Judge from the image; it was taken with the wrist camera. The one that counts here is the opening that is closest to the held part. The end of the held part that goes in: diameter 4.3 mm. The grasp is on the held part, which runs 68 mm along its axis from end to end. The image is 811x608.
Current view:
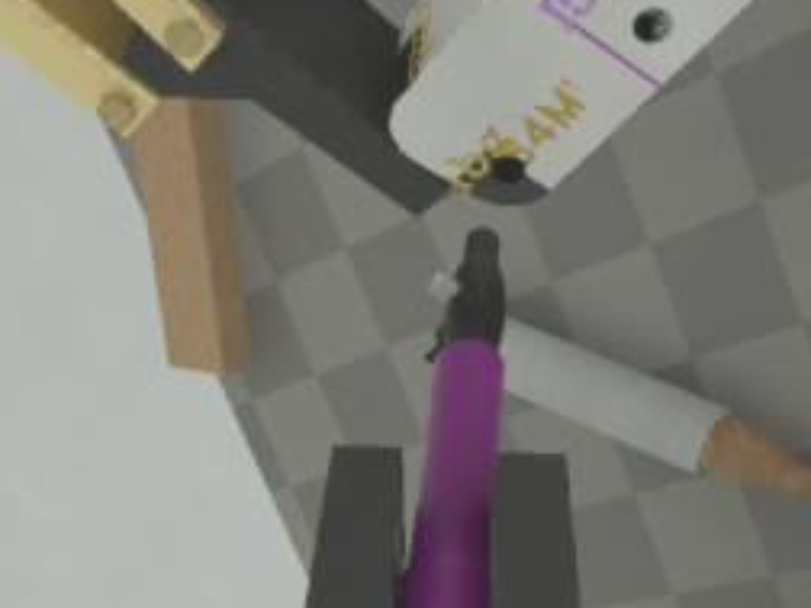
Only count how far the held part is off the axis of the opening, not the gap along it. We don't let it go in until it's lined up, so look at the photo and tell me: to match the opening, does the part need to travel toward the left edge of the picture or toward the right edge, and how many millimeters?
Toward the right edge, 2.7 mm

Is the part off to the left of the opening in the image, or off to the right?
It's off to the left.

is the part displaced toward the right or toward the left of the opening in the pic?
toward the left

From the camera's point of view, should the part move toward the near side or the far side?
Toward the near side.

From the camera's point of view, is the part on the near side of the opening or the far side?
The far side.

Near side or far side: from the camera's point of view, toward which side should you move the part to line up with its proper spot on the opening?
Near side

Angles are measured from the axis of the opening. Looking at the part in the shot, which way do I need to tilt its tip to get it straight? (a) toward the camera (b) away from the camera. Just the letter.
a
